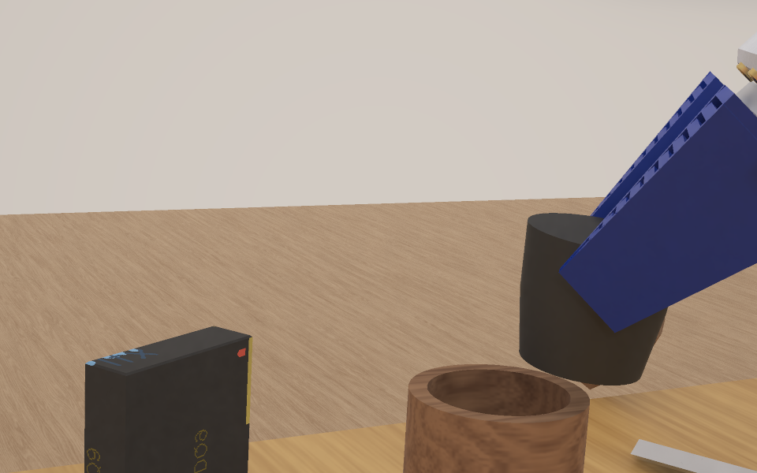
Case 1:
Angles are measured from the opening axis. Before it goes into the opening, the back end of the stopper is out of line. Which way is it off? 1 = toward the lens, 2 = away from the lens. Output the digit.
1
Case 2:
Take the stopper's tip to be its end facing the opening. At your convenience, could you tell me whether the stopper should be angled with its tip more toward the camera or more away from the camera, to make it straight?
Toward
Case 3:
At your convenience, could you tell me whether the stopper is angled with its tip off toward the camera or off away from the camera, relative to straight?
Away
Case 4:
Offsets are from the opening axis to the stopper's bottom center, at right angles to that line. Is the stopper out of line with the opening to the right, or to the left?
right
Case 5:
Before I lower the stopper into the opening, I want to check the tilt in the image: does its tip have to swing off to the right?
Yes
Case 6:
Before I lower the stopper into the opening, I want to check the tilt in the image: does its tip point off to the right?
No
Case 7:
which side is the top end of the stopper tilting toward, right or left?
right
